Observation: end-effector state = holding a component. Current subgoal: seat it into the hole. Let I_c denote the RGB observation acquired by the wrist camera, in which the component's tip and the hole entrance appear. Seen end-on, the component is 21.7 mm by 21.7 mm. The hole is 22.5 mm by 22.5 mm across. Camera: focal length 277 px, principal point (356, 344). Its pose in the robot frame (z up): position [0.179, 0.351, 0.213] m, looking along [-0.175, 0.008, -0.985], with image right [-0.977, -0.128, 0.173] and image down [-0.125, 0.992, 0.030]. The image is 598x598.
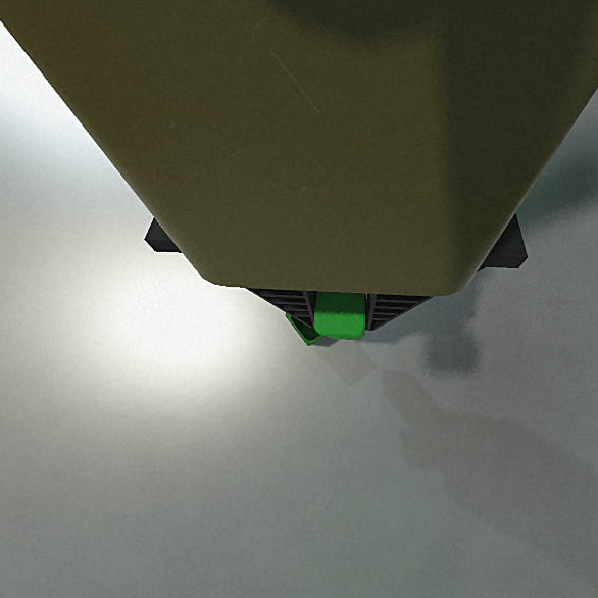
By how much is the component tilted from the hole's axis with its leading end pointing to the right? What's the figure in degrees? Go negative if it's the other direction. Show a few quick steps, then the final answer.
Leading end at (347, 321)
50 mm back along its center line: (340, 310)
If it were straight, that would be at (364, 315)
The difference has a component of 23.5 px to the left
At about 2.3 px/mm, that's 23.5 / 2.3 = 10.2 mm
Its rear end leans asin(10.2 / 50) = 12° that way, so its leading end points to the right
So: +12
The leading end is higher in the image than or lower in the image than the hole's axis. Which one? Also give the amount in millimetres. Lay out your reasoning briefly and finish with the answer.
Leading end at (347, 321), hole at (312, 319)
Gap along the axis ≈ 13.7 mm
Pushed straight in, it lands at (344, 322)
Its miss has a component of 3.5 px toward the bottom of the picture
Scale that way ≈ 1.54 px/mm
Offset = 3.5 / 1.54 = 2.3 mm
So: 2.3 mm lower
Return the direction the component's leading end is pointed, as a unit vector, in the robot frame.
[-0.21, 0.02, -0.98]
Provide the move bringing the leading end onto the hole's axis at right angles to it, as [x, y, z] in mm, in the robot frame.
[20.8, 0.4, 0.0]
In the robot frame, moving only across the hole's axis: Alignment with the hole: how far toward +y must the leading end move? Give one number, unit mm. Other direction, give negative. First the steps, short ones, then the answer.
Move to the right ≈ -20.7 mm, along [-0.99, -0.13, 0.00]
Move toward the bottom of the picture ≈ -2.3 mm, along [-0.13, 0.99, 0.00]
y: -20.7 × -0.13 + -2.3 × 0.99 = 0.4 mm
So: +0.4
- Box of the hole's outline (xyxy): [287, 294, 337, 343]
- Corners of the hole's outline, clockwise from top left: (287, 314), (316, 294), (337, 323), (309, 343)
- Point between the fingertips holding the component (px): (342, 317)
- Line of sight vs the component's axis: 7°
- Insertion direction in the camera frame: [-0.17, -0.03, 0.98]
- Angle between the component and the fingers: 23°
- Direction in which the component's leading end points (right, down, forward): [0.03, 0.02, 1.00]
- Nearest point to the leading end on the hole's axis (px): (313, 317)
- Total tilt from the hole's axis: 12°
